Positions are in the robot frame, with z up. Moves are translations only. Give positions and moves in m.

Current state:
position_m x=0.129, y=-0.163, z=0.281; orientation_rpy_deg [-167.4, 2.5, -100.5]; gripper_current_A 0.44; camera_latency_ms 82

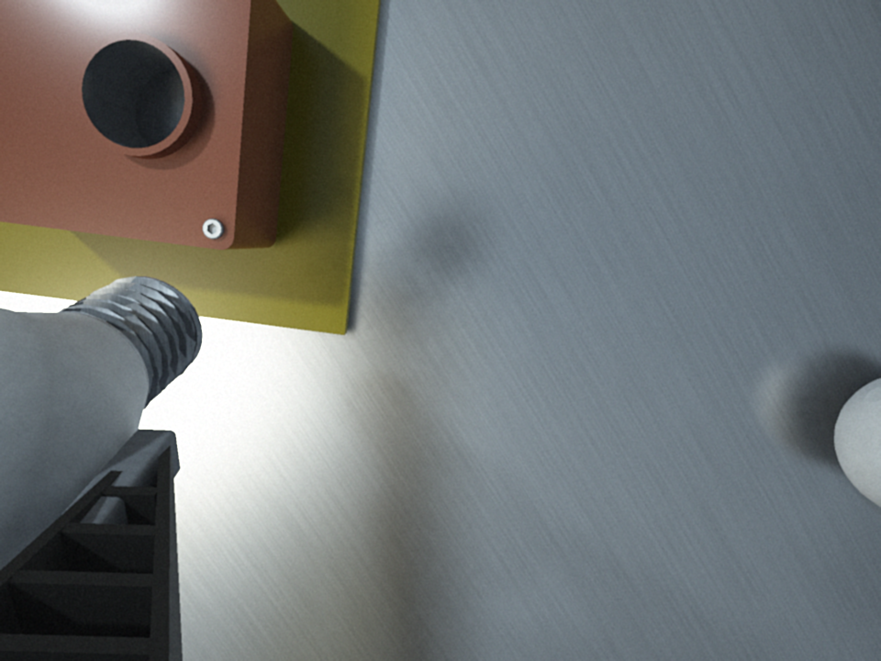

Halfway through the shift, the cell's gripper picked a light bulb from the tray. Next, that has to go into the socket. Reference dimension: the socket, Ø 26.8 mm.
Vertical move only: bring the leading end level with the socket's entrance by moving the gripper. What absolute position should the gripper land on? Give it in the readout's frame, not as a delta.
x=0.129, y=-0.163, z=0.260
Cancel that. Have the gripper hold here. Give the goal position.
x=0.129, y=-0.163, z=0.281
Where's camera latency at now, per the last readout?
82 ms
